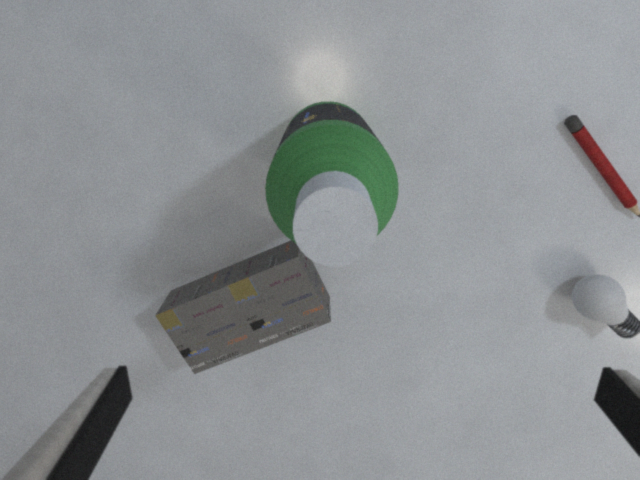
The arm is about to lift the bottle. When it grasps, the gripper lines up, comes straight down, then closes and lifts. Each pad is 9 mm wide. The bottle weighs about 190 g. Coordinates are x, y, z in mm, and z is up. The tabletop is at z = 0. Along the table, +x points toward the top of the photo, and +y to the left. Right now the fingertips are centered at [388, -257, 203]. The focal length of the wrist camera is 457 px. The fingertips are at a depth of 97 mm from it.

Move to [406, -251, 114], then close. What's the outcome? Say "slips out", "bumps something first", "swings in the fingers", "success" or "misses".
success

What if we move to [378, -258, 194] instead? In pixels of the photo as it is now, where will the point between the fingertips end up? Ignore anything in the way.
[365, 390]

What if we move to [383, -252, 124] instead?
[330, 254]
